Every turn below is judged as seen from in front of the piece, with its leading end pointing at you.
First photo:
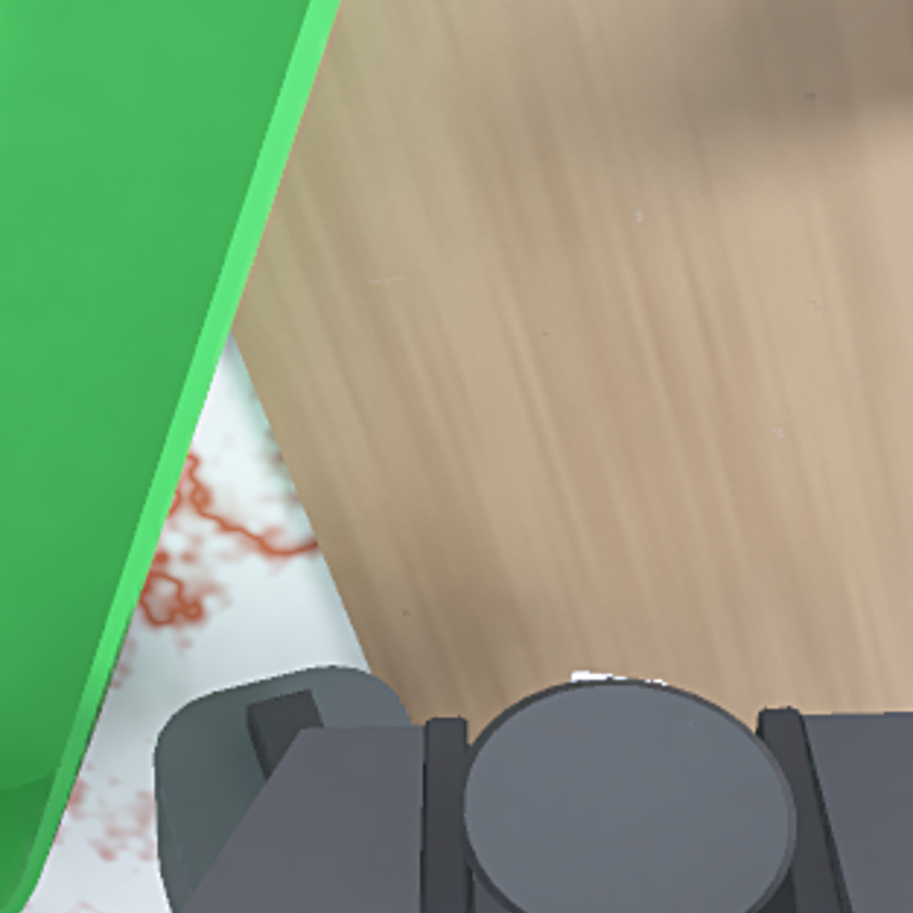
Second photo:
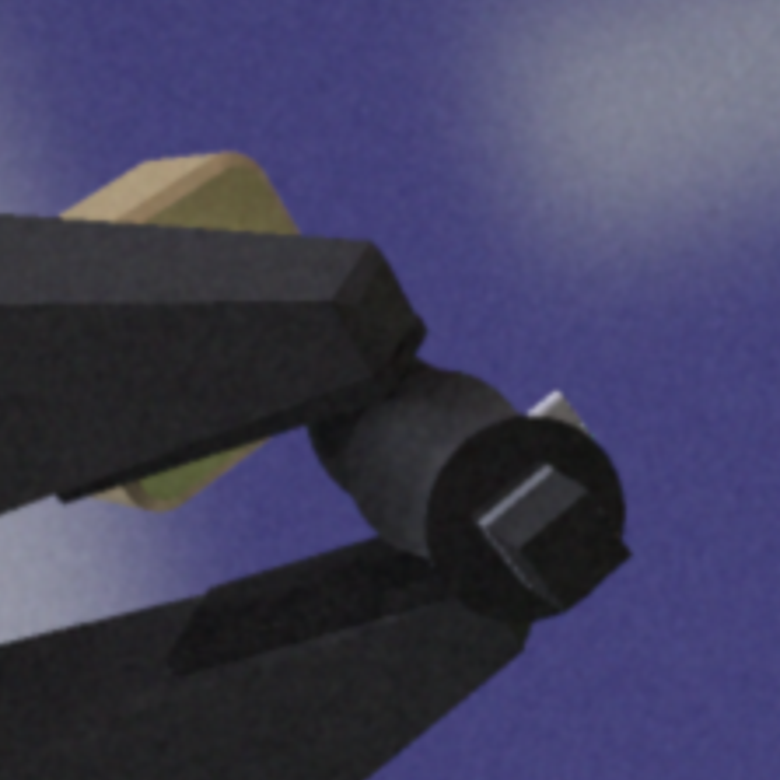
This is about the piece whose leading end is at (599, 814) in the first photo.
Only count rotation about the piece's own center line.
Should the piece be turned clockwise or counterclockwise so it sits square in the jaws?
Clockwise
